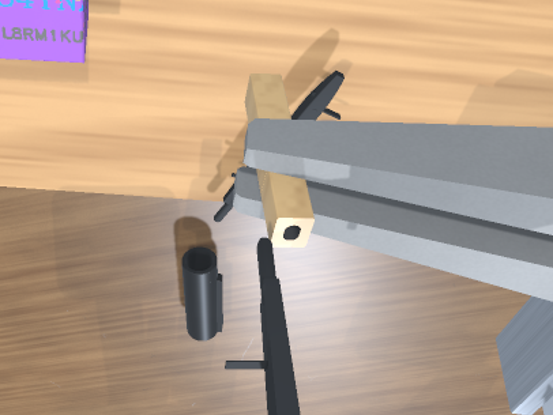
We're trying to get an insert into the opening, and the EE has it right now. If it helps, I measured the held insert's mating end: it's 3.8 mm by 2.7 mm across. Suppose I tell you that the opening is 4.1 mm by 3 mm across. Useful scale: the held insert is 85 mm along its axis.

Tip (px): [263, 242]
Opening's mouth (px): [291, 233]
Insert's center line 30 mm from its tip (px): [278, 379]
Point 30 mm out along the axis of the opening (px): [320, 376]
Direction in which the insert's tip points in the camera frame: [0.00, -0.76, 0.64]
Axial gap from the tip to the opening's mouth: 0 mm
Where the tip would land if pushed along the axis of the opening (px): [263, 241]
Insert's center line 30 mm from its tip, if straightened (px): [288, 385]

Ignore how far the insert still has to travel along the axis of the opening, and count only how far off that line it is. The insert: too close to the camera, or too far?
Too far

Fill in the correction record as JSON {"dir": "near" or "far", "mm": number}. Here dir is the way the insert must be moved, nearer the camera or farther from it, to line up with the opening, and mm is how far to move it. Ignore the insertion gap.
{"dir": "near", "mm": 1}

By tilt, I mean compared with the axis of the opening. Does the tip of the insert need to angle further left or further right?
Further left

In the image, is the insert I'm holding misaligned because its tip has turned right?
Yes

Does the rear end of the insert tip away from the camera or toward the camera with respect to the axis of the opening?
Toward

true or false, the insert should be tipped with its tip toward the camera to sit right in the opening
true
